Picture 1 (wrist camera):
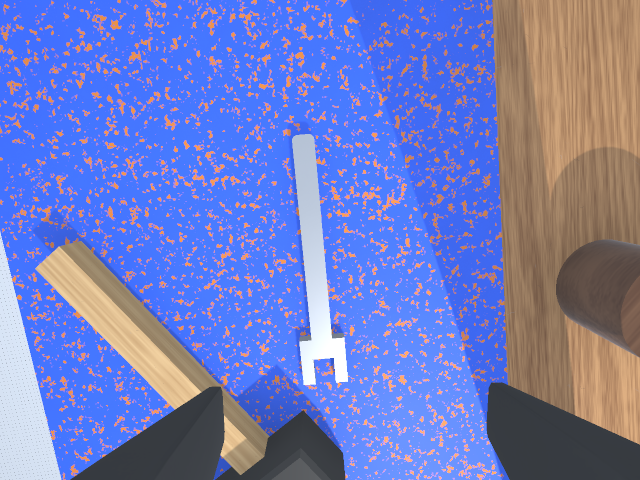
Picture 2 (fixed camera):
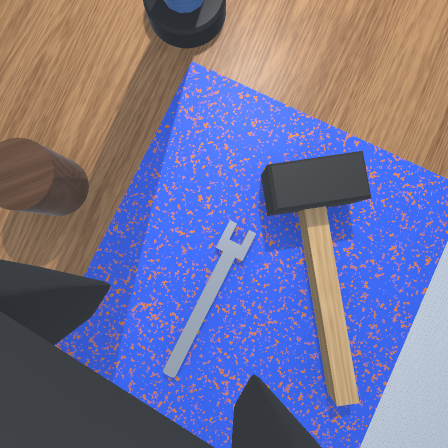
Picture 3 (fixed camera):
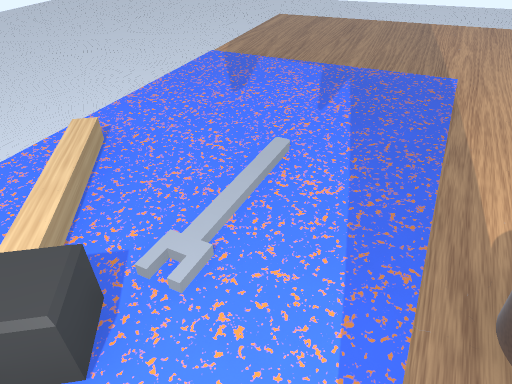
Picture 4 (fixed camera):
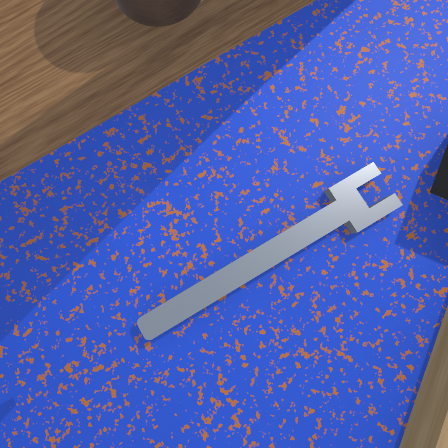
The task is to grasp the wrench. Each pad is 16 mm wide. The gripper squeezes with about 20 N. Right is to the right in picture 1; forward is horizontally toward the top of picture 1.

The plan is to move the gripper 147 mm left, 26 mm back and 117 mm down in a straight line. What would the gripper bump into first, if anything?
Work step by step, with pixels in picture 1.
Path of the gripper's tip: [355, 410] to [92, 334]
Height above the table: 154 mm to 37 mm
Nothing is in the way.
Answer: Nothing
